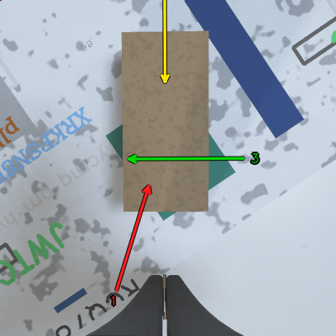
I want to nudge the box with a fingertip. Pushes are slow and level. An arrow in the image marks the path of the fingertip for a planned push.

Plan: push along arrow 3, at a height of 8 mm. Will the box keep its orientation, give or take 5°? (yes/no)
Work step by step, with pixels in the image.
The push goes from (243, 158) to (128, 159).
In the image, it goes mostly left.
The center of mass is at (165, 127).
The push's line passes below the center of mass.
Pushing left, below the center of mass, turns it clockwise.
Answer: no
